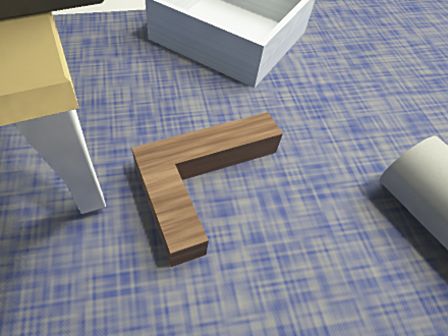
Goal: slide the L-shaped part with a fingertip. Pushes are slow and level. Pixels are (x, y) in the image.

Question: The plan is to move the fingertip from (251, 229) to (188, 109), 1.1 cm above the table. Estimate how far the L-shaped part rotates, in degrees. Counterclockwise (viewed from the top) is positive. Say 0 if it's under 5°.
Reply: 26
